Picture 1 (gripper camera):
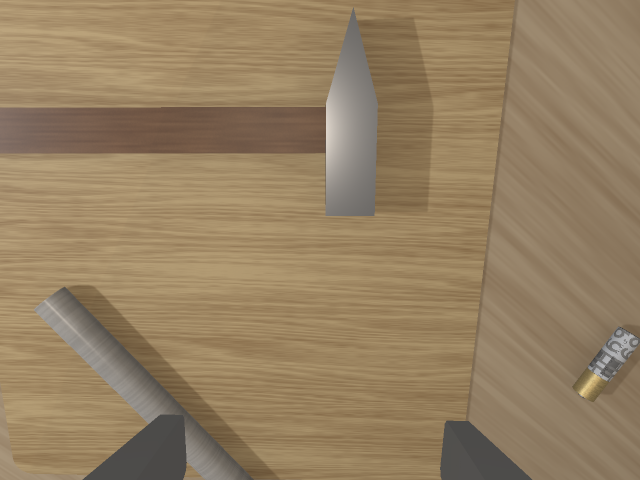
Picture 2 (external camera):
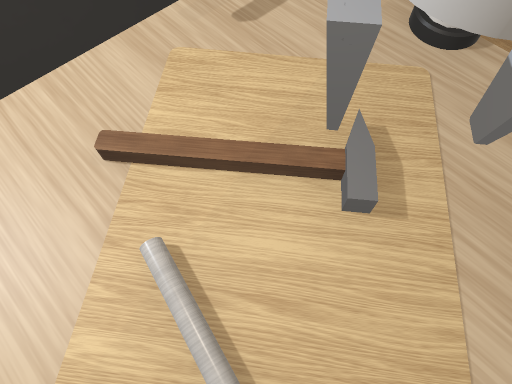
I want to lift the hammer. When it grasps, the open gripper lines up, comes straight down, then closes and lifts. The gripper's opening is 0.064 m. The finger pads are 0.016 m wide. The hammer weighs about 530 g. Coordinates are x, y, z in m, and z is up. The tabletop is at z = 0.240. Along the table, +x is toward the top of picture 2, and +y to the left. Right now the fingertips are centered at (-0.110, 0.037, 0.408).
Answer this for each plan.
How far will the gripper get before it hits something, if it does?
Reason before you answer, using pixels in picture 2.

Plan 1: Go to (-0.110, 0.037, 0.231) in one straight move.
Path of the gripper's tip: (403, 125) to (335, 244)
Height above the table: 0.168 m to -0.009 m
After 0.169 m, a finger hits the table at (377, 239).
Answer: About 0.169 m
